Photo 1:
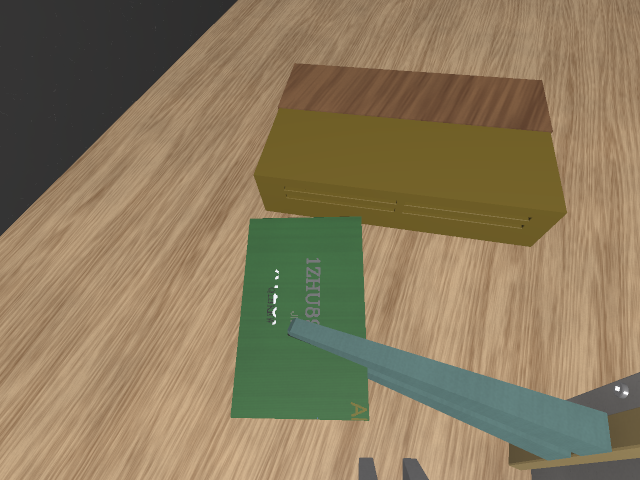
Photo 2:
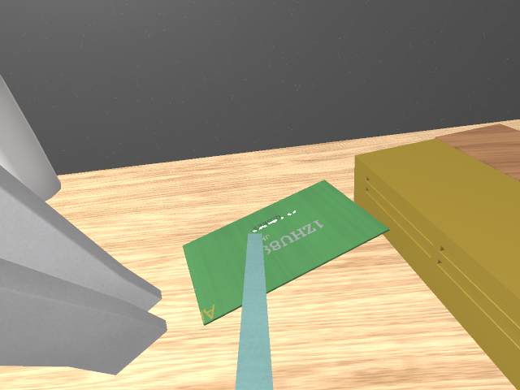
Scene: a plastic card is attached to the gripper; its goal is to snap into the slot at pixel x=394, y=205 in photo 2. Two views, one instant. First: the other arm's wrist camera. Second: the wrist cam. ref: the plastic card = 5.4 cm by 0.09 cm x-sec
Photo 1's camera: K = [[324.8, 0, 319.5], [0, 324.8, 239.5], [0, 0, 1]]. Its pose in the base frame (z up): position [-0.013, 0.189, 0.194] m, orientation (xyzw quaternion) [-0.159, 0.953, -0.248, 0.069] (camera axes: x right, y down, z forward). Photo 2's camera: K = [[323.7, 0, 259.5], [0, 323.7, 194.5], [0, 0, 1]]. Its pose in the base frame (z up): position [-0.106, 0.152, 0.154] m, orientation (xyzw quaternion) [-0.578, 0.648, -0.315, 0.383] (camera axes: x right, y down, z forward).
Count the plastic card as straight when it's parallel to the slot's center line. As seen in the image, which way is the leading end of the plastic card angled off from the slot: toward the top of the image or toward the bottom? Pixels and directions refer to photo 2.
top
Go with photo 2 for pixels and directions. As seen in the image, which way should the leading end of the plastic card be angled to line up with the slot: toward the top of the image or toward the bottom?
bottom
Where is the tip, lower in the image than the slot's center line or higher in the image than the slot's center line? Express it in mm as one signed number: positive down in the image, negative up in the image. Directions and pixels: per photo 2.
-6
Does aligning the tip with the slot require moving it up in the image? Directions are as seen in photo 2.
no
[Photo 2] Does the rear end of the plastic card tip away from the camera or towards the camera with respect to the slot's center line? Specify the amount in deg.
towards, 3°
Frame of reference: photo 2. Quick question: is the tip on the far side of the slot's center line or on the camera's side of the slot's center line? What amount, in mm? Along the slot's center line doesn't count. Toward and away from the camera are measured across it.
far side, 13 mm
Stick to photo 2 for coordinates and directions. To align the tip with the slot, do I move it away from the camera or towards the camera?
towards
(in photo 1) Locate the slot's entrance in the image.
(338, 195)
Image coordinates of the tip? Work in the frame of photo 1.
(305, 217)
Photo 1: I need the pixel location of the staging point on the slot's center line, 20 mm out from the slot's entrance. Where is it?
(331, 229)
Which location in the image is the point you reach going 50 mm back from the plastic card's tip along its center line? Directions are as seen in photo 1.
(301, 323)
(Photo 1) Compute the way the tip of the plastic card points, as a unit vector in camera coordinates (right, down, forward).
[0.01, -0.93, 0.36]
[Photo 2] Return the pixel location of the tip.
(352, 201)
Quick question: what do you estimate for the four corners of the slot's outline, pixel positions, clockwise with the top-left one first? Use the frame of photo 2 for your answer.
(366, 176), (433, 239), (432, 244), (366, 180)
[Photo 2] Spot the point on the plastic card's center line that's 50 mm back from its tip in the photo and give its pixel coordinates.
(262, 245)
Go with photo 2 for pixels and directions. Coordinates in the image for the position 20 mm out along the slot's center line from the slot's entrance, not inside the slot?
(352, 214)
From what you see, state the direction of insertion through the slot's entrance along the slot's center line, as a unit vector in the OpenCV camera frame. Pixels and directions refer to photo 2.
[0.97, -0.21, 0.09]
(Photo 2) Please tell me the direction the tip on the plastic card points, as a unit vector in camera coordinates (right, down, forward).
[0.90, -0.41, 0.17]
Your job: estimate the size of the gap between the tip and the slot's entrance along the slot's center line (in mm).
14 mm
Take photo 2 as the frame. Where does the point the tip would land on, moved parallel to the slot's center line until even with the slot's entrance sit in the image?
(378, 195)
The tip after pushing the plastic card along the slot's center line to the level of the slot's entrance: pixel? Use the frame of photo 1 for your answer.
(310, 195)
